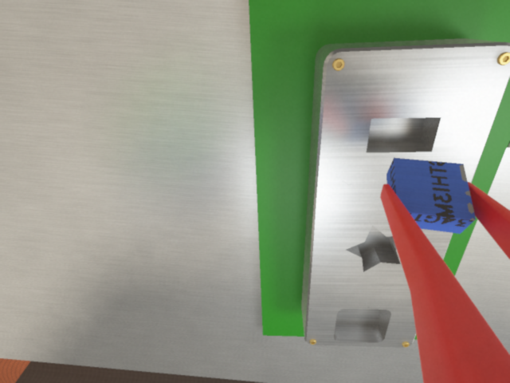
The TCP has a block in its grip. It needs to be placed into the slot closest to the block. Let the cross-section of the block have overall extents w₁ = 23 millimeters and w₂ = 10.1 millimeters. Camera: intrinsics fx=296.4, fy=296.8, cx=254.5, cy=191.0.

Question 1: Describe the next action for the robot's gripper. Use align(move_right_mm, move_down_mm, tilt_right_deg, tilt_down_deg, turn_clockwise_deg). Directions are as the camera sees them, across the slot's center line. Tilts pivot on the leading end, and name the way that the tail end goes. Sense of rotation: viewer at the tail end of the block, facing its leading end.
align(-0.3, -4.8, 9, -27, 0)
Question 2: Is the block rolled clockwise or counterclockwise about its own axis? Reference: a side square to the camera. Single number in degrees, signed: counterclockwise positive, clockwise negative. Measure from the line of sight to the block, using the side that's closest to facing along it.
-23
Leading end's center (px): x=422, y=168
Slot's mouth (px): x=402, y=135
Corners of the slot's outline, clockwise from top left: x=371, y=118, x=441, y=117, x=431, y=151, x=366, y=152
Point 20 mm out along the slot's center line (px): x=422, y=153
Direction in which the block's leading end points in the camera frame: [0.20, -0.83, 0.52]
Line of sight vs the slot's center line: 29°
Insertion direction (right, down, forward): [0.06, -0.50, 0.87]
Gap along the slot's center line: 22.8 mm
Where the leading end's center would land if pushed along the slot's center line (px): x=400, y=146
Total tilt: 29°
